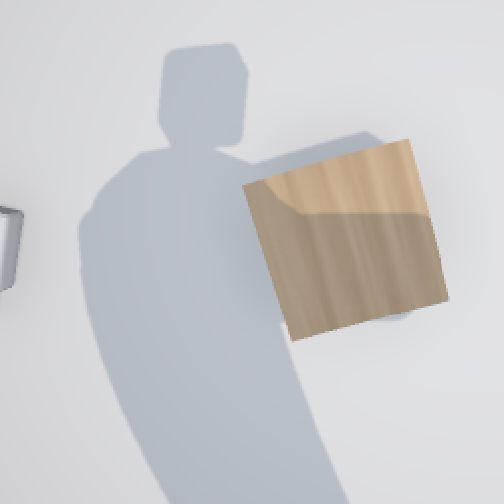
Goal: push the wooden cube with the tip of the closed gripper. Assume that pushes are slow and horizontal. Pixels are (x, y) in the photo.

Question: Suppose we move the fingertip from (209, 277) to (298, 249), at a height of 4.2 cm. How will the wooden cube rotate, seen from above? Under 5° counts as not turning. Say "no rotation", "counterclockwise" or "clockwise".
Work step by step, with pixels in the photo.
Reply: In the photo, it goes mostly right.
The center of mass is at (348, 234).
The push's line passes through the center of mass.
Pushing right, through the center of mass, slides it with almost no turn.
Answer: no rotation
